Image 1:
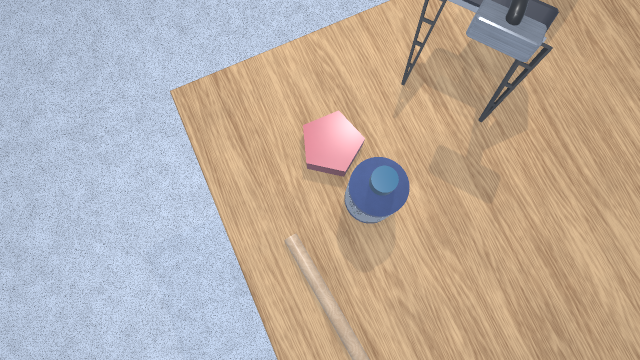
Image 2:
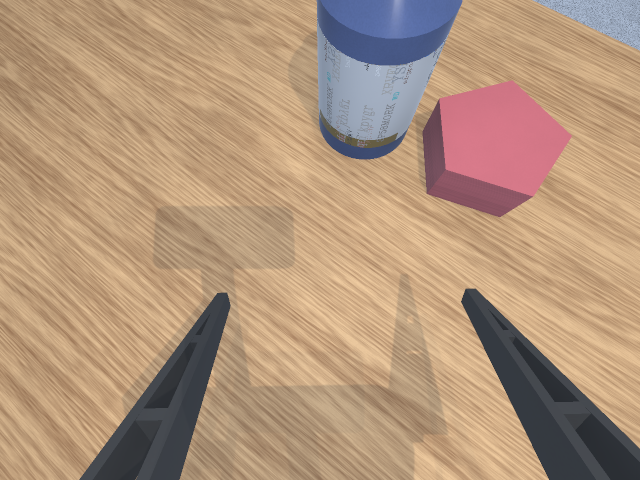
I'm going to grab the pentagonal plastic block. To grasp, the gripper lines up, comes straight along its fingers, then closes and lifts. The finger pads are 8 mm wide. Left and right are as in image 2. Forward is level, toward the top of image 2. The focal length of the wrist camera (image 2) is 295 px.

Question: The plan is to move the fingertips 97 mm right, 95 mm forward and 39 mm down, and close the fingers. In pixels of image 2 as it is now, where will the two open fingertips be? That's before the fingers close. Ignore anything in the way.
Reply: (409, 155) and (566, 151)

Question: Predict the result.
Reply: It's held firmly, and lifts cleanly.

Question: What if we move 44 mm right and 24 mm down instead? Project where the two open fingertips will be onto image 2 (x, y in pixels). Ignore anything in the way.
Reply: (329, 303) and (529, 299)

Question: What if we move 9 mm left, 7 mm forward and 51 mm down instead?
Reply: (240, 295) and (407, 292)

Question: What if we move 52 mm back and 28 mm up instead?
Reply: (184, 470) and (531, 465)

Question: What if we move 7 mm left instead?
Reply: (211, 299) and (445, 295)
